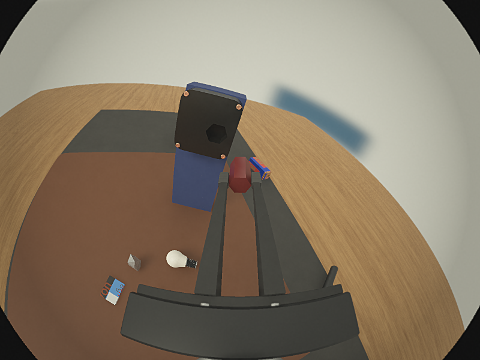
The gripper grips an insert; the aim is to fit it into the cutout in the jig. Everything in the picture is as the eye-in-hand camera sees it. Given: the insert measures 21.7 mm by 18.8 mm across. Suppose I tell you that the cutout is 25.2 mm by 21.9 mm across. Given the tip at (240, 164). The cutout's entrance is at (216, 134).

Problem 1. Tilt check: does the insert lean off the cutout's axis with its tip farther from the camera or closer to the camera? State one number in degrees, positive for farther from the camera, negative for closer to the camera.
-2
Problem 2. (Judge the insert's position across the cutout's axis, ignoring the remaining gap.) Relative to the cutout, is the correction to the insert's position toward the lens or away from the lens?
Toward the lens
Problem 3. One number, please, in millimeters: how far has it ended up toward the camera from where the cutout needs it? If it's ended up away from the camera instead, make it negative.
-25.0 mm
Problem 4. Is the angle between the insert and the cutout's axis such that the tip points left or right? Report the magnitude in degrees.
0°
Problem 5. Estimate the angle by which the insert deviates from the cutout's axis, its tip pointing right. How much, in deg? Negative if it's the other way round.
0
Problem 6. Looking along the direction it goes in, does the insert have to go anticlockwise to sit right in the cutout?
No
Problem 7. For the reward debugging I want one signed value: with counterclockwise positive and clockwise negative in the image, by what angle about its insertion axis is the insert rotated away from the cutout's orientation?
18°
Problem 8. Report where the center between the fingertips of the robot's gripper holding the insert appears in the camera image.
(240, 175)
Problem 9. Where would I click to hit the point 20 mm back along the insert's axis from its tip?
(240, 175)
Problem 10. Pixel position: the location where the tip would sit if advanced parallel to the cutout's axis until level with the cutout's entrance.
(240, 156)
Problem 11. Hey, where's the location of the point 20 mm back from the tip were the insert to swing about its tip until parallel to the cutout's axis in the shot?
(240, 175)
